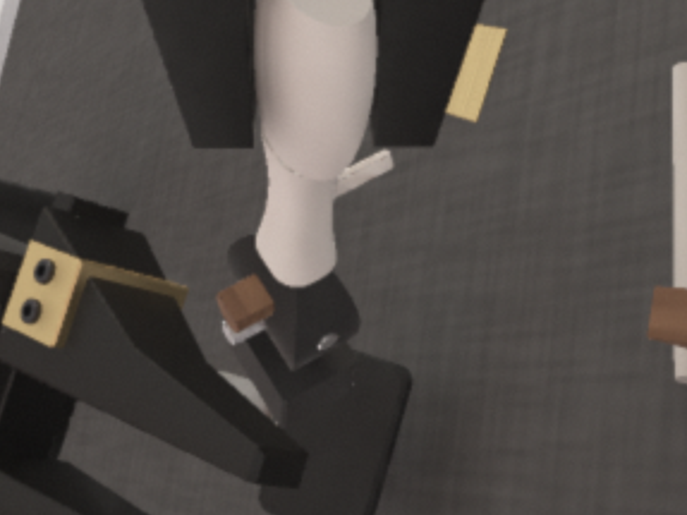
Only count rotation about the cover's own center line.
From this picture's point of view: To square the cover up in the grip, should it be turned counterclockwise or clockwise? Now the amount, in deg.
clockwise, 31 degrees
